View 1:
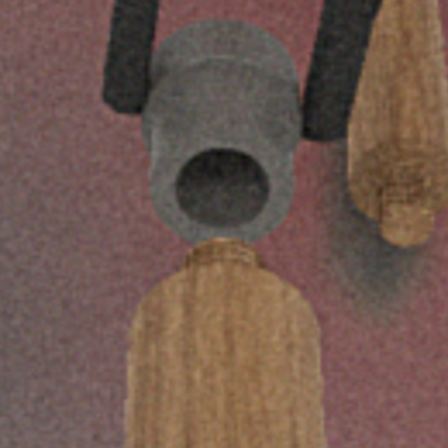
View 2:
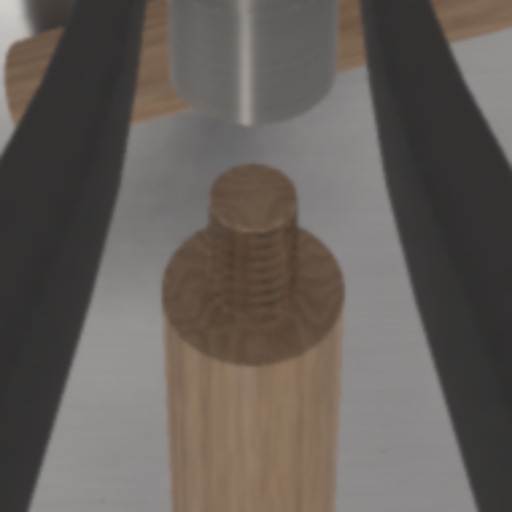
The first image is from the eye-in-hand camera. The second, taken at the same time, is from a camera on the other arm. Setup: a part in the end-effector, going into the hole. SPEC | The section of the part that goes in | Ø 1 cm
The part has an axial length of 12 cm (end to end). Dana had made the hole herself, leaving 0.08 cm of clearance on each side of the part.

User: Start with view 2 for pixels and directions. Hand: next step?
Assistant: It's lined up and straight, so slide it straight in.
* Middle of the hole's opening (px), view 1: (222,189)
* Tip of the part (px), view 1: (223,270)
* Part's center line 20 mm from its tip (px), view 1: (224,382)
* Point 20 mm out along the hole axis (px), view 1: (223,287)
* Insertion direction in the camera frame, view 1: [-0.01, -0.66, 0.75]
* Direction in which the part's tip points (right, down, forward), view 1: [-0.01, -0.66, 0.75]
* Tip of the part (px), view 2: (253,194)
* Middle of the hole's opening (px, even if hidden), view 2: (253,66)
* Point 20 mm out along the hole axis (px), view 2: (253,217)
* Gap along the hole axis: 16.8 mm
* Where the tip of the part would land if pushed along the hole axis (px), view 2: (253,66)
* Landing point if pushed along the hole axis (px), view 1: (222,189)
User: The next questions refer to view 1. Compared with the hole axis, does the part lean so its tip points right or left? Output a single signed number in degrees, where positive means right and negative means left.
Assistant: 0
